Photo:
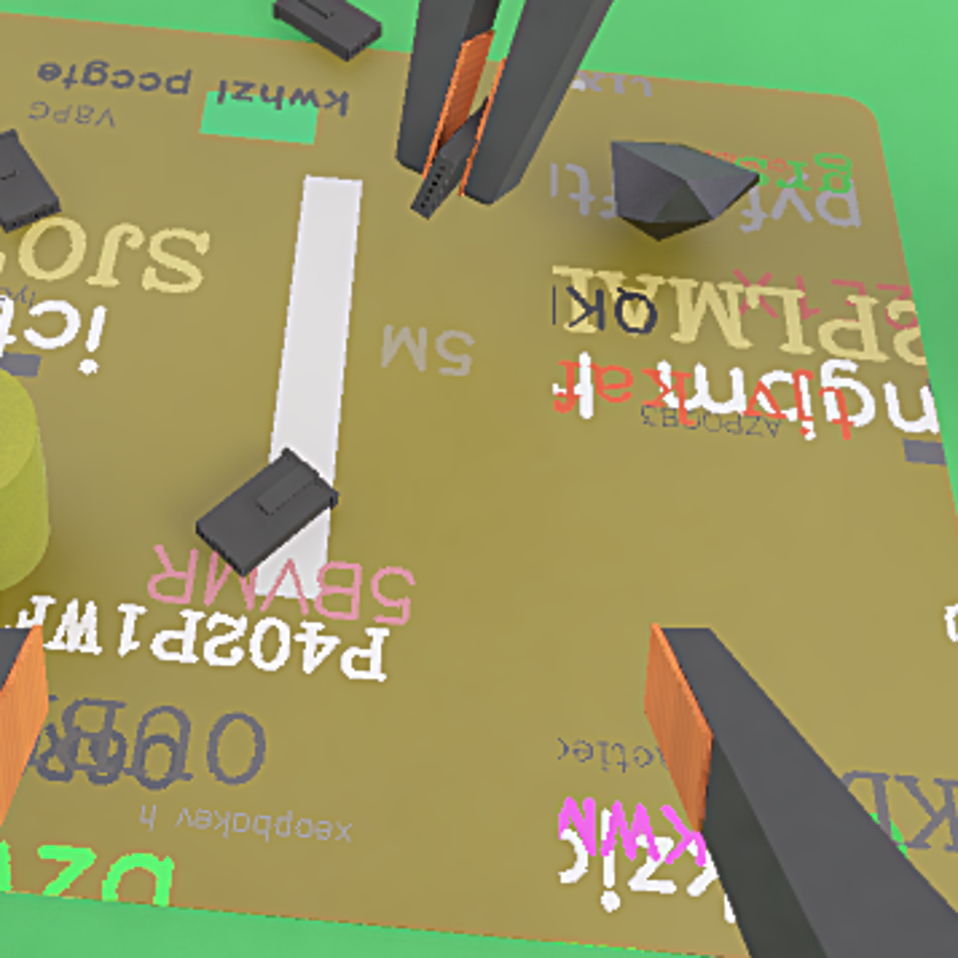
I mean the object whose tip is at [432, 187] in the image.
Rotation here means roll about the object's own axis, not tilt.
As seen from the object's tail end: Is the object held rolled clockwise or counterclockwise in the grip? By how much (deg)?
Counterclockwise, 12°

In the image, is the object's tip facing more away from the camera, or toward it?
Toward
